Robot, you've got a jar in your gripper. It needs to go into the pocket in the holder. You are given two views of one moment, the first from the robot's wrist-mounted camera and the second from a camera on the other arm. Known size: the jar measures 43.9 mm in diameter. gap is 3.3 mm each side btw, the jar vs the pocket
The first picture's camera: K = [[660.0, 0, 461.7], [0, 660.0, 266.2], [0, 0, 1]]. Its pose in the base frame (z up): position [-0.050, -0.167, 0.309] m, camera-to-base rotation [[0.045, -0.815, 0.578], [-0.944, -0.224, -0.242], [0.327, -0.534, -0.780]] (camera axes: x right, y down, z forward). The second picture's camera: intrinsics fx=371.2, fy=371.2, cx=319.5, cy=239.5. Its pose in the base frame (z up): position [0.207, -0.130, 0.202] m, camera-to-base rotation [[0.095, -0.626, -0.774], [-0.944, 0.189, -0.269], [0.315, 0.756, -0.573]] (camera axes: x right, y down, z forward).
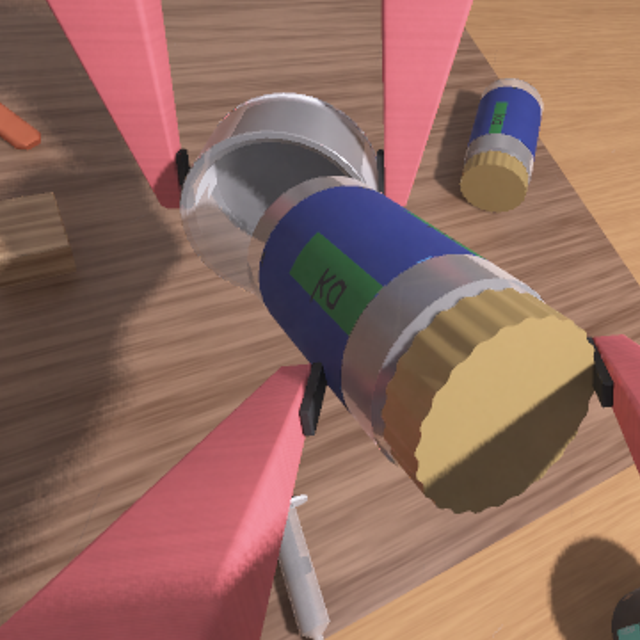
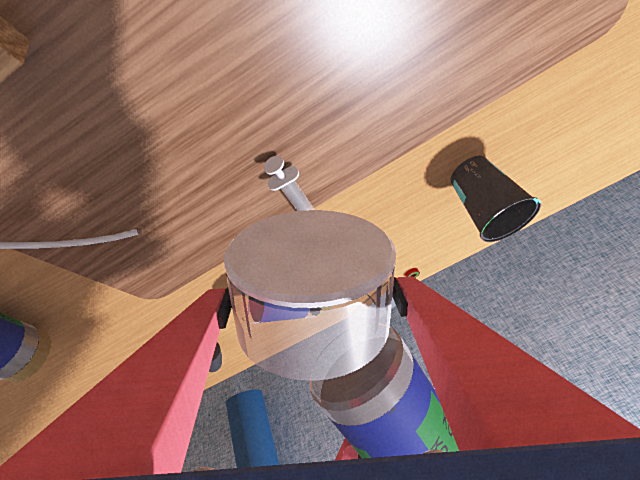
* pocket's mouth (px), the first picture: (280, 222)
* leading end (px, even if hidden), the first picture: (323, 250)
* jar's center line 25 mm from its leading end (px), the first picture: (363, 285)
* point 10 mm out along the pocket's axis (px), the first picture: (274, 239)
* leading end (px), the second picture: (352, 359)
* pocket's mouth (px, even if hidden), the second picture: (313, 319)
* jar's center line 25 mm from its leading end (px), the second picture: (380, 397)
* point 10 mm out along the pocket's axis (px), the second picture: (313, 338)
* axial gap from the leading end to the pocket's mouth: 20.5 mm
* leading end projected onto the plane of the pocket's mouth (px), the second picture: (353, 322)
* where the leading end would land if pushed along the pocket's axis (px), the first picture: (330, 214)
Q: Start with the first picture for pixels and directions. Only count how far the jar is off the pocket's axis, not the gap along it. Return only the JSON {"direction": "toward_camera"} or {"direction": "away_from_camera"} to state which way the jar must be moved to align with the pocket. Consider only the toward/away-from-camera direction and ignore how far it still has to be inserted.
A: {"direction": "away_from_camera"}
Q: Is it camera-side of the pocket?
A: Yes.
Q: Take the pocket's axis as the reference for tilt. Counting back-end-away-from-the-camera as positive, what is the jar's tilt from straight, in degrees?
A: -16 degrees
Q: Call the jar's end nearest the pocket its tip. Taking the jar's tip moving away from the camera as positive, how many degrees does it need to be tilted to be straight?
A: -16°
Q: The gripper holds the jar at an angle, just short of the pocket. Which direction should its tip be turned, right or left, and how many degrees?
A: Right, 26 degrees
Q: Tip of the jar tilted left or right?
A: Left
